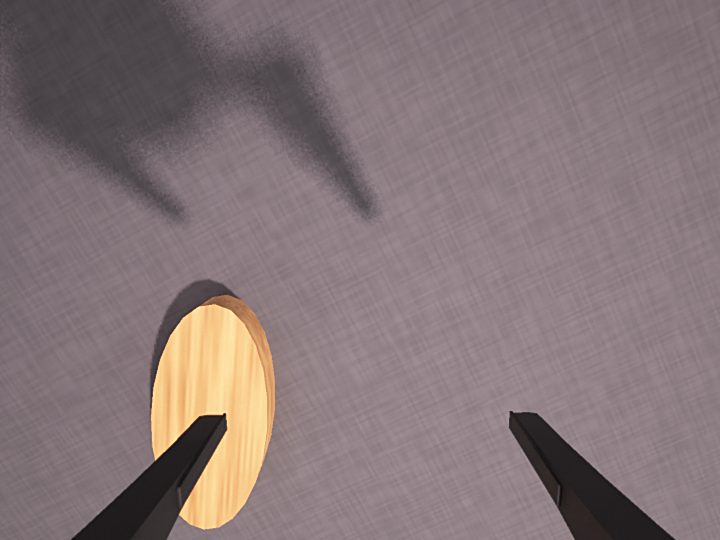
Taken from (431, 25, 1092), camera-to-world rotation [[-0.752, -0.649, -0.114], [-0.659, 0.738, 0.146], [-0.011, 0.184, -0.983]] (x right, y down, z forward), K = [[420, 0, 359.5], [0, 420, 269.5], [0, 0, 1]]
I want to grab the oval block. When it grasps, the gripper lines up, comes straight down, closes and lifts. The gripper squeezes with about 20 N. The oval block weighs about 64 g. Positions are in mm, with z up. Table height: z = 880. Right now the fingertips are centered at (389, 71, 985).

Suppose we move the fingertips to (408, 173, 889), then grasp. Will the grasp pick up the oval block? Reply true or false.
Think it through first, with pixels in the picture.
Open fingertips: (140, 433) and (286, 432)
Their height above the table: 9 mm
Way in: clear.
The fingers overlap it by 10 mm from their tips.
Width at the pads: 57 mm
Once gripped, the pads press on it about 5° from head-on.
Weight: about 64 g
Center of mass: (215, 413), 12 mm horizontally from the middle of where it's gripped
The pads can hold that.
Answer: true
